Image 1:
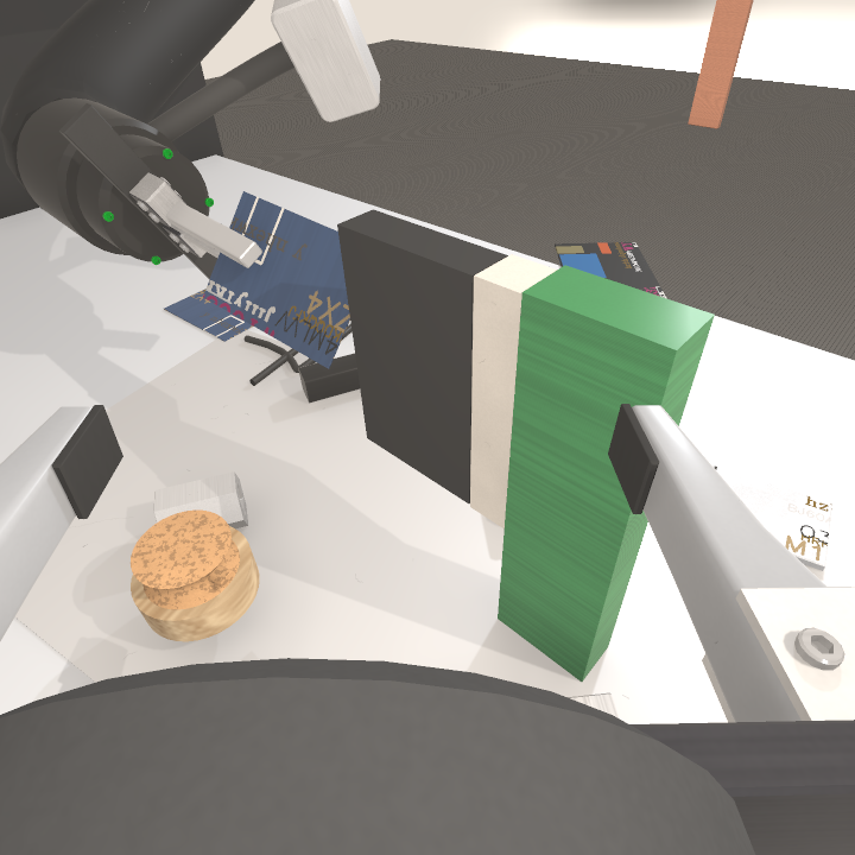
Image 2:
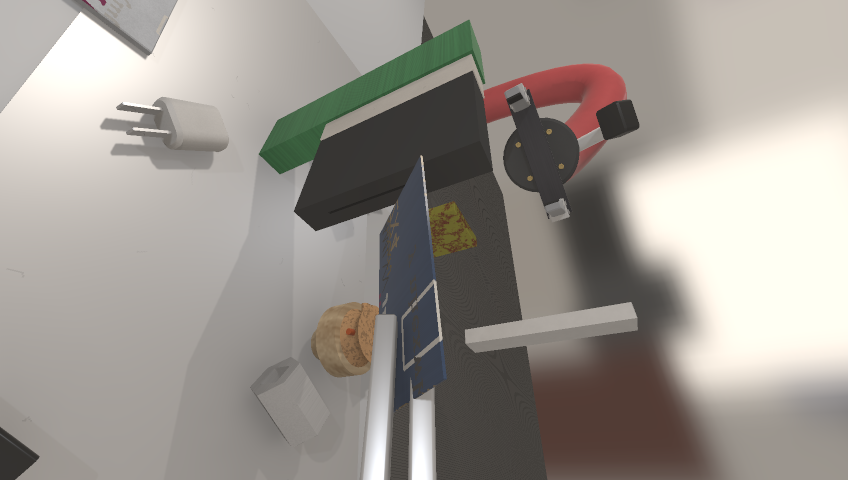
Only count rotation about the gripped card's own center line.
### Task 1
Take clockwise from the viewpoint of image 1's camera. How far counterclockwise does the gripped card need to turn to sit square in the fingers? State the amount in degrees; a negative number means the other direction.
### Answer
-22
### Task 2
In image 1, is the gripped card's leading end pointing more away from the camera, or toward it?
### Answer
Toward
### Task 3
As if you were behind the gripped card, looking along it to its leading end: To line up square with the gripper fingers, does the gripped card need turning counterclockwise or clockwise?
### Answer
Counterclockwise
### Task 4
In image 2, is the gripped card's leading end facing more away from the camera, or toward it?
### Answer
Away
